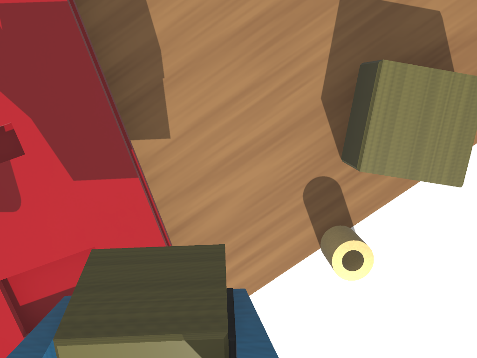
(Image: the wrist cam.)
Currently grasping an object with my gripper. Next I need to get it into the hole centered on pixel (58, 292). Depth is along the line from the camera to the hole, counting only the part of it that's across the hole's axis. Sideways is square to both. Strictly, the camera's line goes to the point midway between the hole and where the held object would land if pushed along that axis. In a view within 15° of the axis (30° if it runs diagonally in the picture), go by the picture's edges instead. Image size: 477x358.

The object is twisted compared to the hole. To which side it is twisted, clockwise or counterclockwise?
Clockwise

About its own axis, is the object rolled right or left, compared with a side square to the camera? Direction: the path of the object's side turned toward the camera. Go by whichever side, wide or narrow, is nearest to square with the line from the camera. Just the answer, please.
left

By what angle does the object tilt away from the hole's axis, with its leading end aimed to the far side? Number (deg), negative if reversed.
-12

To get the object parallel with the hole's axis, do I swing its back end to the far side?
no

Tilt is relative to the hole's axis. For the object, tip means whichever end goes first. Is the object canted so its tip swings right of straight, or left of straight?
Left

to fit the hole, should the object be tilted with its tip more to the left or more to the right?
right

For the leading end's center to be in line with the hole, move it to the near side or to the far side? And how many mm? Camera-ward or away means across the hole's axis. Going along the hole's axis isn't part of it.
far side, 35.0 mm

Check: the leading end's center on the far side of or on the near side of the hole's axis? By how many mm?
near side, 35.0 mm

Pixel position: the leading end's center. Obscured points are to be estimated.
[162, 278]

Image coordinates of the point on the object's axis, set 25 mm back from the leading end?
[151, 343]

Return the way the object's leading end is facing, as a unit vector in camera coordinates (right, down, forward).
[-0.04, -0.40, 0.91]

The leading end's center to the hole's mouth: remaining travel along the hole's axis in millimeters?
33.5 mm

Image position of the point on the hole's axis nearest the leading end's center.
[21, 342]

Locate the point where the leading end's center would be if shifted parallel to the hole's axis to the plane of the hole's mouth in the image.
[172, 241]

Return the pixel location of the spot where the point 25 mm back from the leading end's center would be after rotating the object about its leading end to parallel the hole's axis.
[150, 321]
